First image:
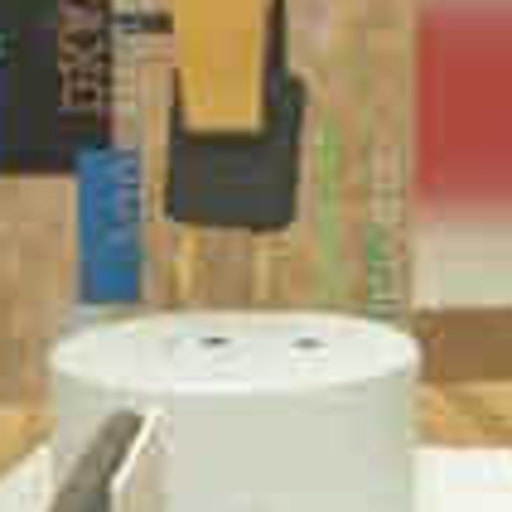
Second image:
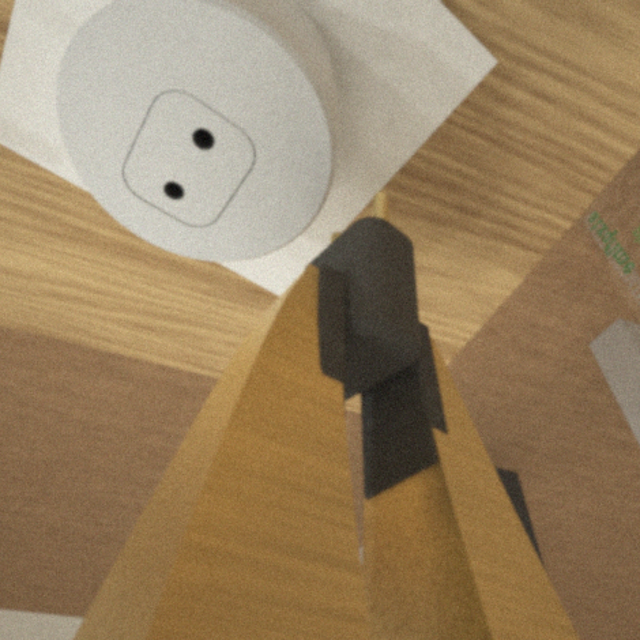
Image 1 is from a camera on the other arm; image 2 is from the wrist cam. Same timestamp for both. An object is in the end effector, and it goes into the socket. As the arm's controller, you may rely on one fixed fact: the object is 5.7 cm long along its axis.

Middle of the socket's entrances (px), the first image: (260,342)
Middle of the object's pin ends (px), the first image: (223,298)
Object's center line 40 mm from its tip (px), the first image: (236,136)
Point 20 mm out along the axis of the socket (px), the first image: (260,245)
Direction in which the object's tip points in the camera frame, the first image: [-0.10, 0.99, 0.10]
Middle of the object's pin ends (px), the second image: (358,217)
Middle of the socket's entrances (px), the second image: (188,166)
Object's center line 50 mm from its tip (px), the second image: (352,348)
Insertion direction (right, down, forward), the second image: [0.01, -0.71, 0.71]
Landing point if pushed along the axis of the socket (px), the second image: (358,215)
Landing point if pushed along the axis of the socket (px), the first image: (223,302)

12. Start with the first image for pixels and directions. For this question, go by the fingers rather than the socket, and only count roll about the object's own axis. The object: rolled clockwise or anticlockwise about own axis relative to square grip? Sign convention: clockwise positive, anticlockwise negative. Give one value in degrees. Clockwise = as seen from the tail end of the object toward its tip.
3

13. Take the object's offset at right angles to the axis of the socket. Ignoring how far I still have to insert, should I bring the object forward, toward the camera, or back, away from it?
I should bring it forward.

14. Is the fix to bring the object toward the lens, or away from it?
Toward the lens, 50 mm.

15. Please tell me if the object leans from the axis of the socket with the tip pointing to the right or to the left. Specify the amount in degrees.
Left, 5°

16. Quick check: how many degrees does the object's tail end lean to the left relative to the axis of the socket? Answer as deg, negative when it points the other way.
-5

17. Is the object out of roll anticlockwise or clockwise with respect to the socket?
Clockwise

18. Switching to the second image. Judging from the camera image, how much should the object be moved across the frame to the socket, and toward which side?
50 mm toward the left

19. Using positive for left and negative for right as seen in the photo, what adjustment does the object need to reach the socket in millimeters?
+50 mm
